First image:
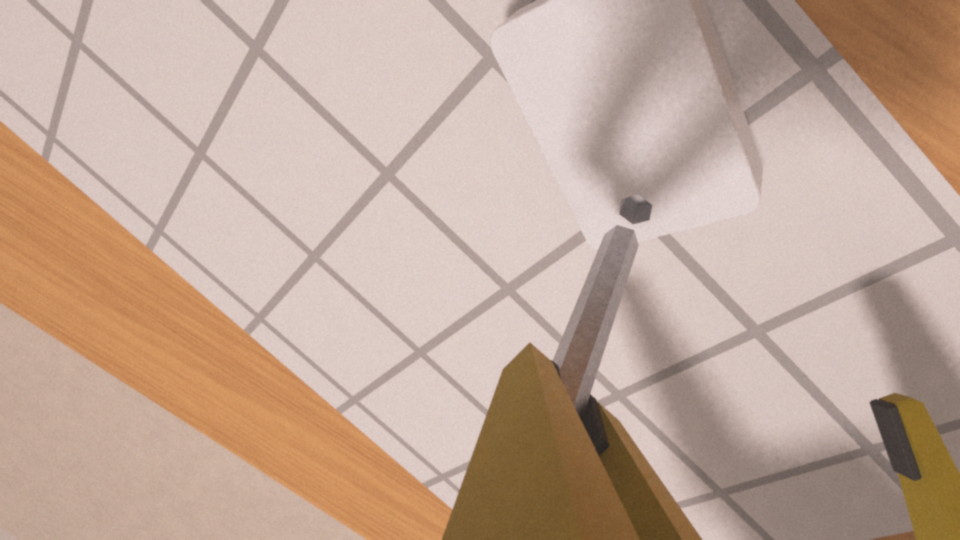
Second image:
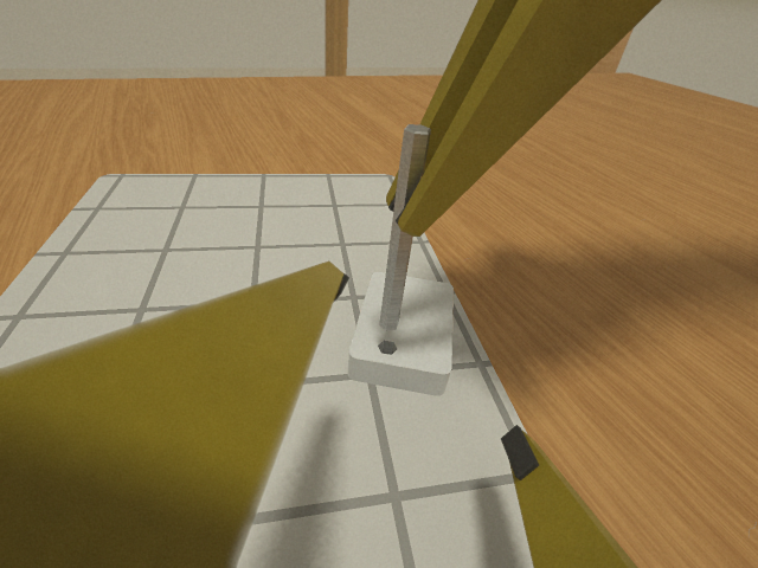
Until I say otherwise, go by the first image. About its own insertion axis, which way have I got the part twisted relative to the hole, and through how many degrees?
Counterclockwise, through 22.7 degrees.
